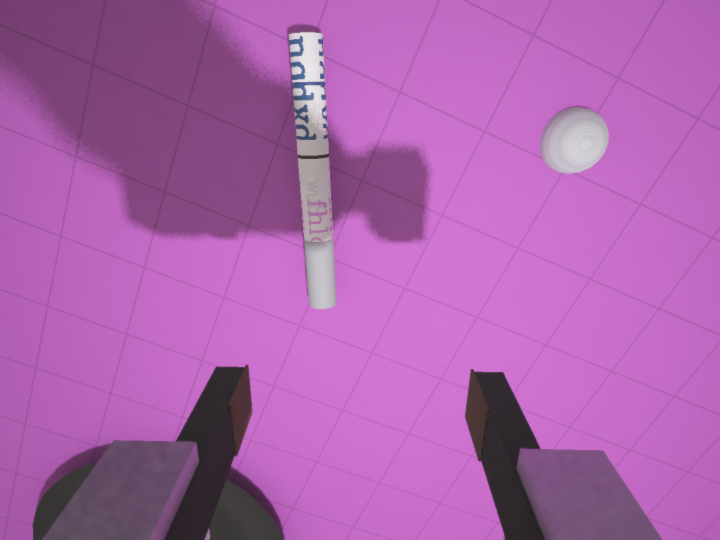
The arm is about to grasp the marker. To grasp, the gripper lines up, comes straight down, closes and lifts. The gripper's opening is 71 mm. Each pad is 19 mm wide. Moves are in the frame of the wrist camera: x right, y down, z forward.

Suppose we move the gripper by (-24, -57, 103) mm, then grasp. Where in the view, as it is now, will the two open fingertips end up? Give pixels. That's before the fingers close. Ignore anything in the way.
(251, 237) and (379, 239)

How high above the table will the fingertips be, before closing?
7 mm

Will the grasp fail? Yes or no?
No

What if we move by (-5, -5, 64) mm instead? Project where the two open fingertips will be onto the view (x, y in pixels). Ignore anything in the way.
(272, 341) and (424, 344)

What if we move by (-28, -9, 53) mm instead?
(217, 338) and (377, 341)

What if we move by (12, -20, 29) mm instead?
(299, 317) and (480, 321)
